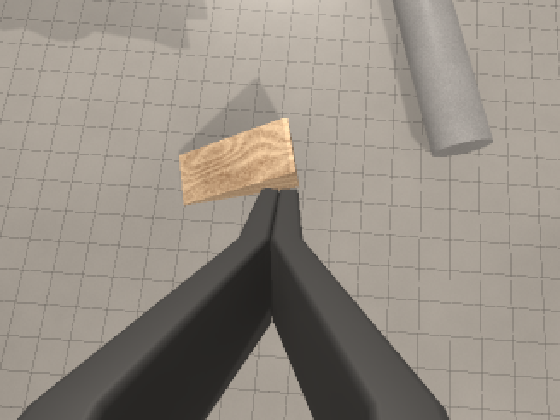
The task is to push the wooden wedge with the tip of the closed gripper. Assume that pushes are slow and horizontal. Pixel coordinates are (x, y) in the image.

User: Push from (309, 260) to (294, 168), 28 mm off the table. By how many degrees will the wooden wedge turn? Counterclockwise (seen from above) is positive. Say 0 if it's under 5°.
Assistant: 19
